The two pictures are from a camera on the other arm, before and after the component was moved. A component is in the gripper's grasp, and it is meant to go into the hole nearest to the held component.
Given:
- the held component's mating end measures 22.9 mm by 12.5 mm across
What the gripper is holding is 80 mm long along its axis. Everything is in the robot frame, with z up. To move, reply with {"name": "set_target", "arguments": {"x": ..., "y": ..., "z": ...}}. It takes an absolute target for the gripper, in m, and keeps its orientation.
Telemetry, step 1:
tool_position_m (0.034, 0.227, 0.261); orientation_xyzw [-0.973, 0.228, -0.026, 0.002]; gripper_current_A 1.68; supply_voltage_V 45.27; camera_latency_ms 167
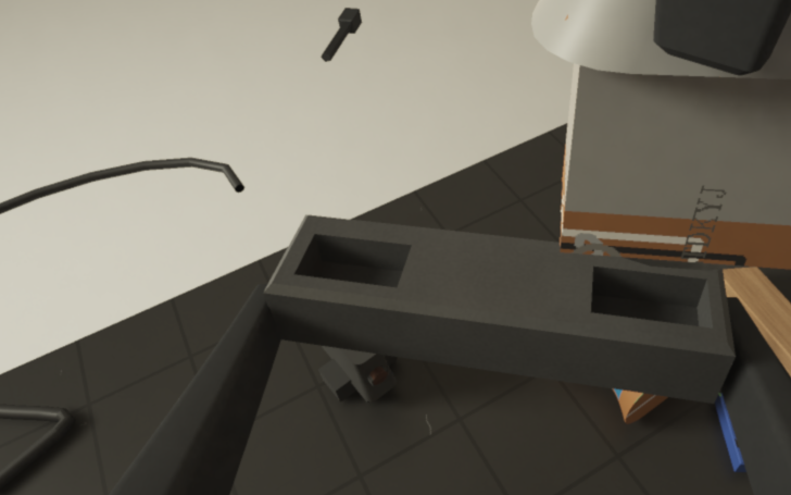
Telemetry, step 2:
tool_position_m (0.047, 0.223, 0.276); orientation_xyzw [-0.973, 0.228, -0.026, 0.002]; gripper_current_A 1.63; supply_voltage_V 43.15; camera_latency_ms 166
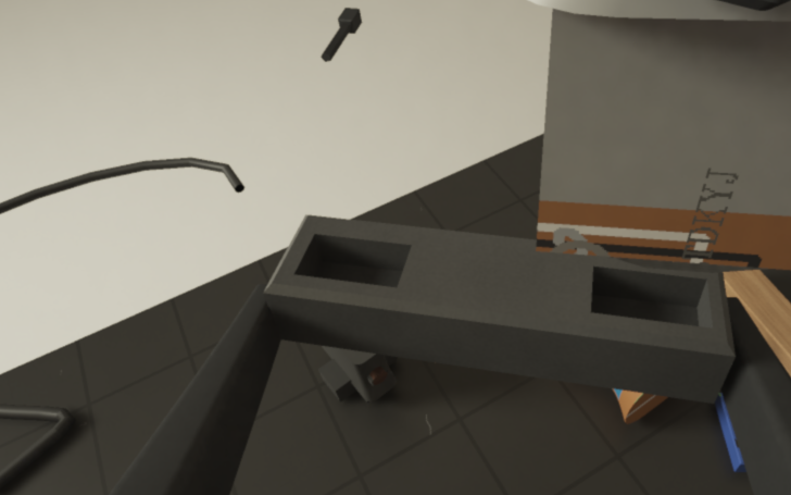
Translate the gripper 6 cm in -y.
{"name": "set_target", "arguments": {"x": 0.047, "y": 0.163, "z": 0.276}}
